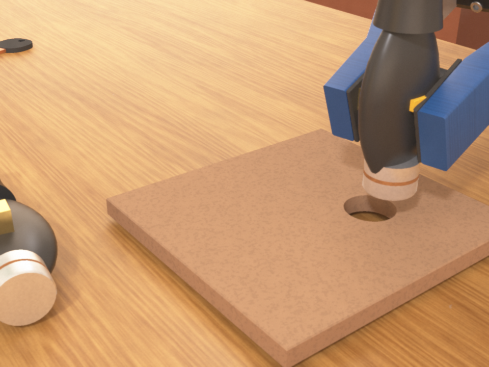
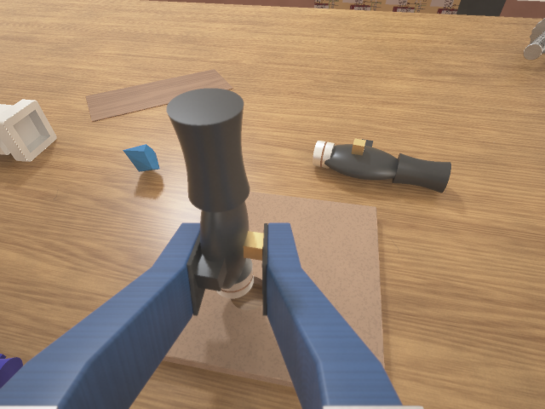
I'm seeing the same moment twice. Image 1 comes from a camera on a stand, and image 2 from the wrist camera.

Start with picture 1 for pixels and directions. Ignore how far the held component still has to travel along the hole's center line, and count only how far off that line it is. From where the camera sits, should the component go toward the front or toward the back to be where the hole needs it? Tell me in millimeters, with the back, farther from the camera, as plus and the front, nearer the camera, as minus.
+3 mm

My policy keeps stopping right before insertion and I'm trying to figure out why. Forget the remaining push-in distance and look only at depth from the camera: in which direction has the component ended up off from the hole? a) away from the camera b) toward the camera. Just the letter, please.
b

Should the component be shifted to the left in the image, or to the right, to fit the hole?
It should be shifted to the left.
